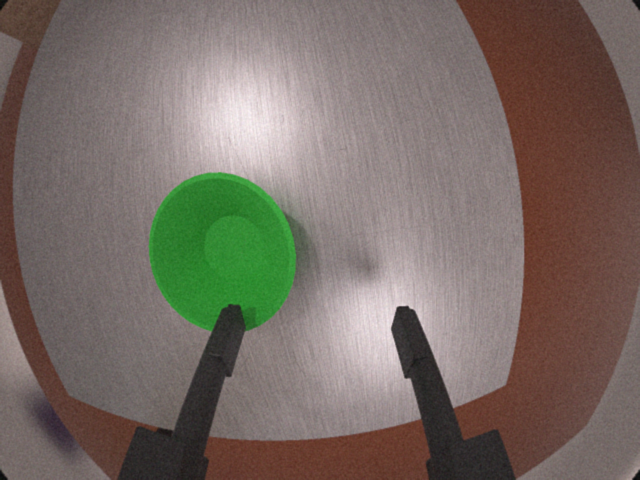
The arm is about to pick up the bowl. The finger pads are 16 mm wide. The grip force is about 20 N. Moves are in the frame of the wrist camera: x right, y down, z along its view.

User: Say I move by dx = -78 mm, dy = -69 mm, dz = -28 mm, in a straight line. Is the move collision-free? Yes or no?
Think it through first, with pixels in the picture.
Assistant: Path of the gripper's tip: [318, 319] to [162, 191]
Height above the table: 42 mm to 62 mm
Nothing is in the way.
Answer: Yes

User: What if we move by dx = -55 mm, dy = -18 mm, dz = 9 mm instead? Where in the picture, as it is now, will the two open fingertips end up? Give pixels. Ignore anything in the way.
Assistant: [170, 279] and [297, 285]

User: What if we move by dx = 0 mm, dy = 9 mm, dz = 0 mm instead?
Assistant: [244, 331] and [392, 333]
